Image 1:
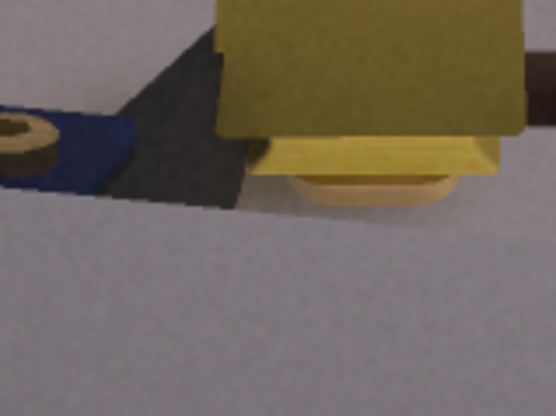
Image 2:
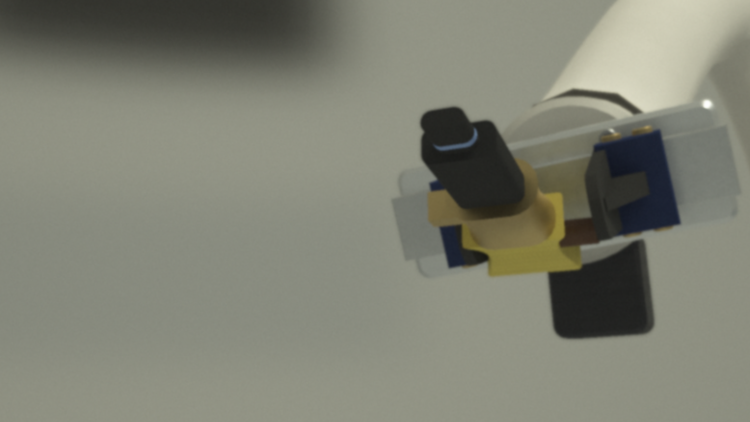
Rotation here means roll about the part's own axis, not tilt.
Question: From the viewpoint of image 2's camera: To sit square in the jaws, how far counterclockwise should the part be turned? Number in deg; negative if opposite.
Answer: 6
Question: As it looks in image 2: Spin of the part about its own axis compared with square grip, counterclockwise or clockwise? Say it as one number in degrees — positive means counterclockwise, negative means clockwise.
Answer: -6
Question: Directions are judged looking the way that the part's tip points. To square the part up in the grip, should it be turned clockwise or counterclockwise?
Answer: clockwise
